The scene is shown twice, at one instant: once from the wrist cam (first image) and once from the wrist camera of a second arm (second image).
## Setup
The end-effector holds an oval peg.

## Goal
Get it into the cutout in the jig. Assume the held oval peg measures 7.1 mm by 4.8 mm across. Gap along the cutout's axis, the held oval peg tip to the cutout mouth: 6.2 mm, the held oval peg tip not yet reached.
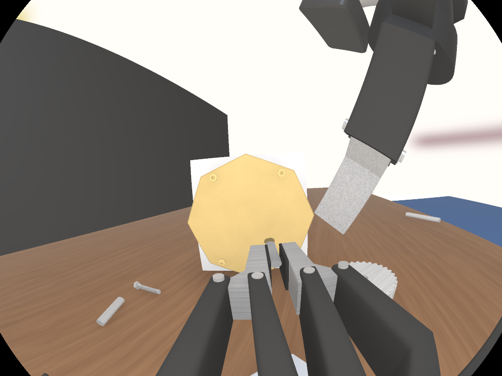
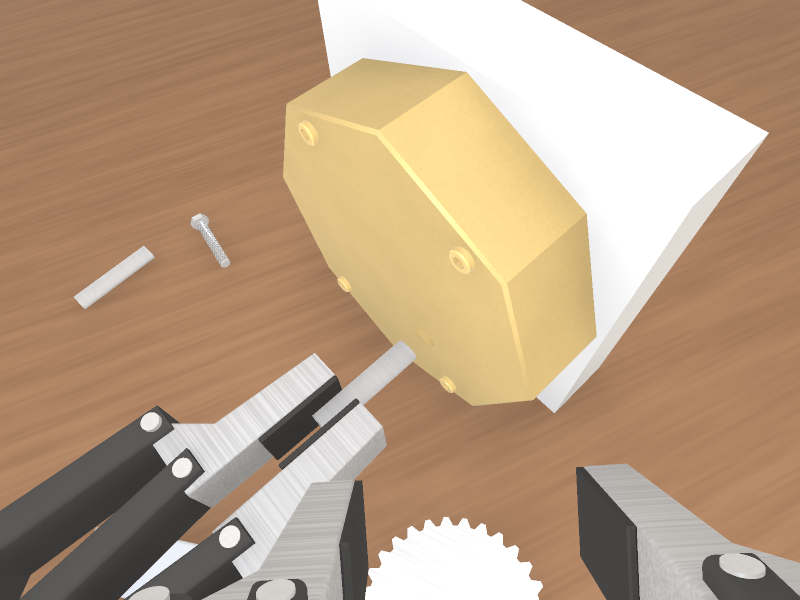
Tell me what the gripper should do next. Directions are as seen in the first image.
It's lined up and straight, so guide it straight in.
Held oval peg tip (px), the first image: [270, 244]
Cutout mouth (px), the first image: [269, 241]
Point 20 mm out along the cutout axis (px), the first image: [272, 251]
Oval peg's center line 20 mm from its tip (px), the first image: [273, 255]
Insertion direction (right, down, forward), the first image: [0.01, -0.06, 1.00]
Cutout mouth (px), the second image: [424, 335]
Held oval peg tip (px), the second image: [407, 349]
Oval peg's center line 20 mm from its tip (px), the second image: [353, 396]
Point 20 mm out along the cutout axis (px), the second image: [370, 380]
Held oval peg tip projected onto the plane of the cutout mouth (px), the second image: [424, 335]
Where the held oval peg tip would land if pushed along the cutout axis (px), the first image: [269, 241]
